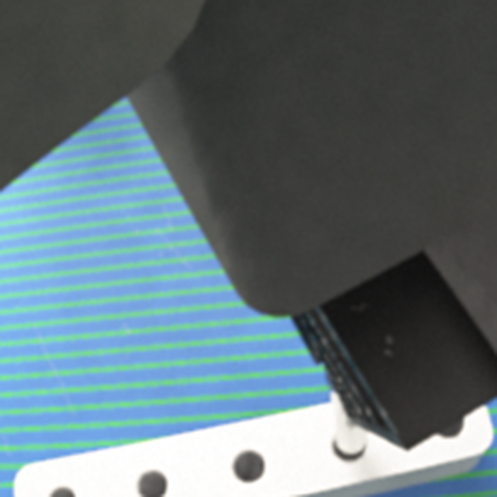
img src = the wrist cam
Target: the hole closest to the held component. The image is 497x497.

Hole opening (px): [349, 445]
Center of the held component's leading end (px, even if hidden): [351, 438]
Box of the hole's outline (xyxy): [332, 428, 366, 461]
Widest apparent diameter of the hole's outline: 34 px
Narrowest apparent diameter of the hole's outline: 33 px
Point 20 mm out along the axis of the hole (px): [346, 431]
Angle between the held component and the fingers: 0°
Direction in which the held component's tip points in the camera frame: [0.03, 0.40, 0.92]
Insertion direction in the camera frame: [0.07, 0.39, 0.92]

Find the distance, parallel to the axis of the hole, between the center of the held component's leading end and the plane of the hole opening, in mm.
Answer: Hard to tell from nearly end-on: roughly 0 to 23 mm. A side view would help.
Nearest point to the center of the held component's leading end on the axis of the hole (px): [348, 439]
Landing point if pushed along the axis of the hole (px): [352, 443]

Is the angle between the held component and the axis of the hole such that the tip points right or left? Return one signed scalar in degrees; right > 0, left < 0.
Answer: -2

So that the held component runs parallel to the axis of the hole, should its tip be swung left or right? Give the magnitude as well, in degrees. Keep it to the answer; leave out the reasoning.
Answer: Right, 2°
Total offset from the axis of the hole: 1.2 mm
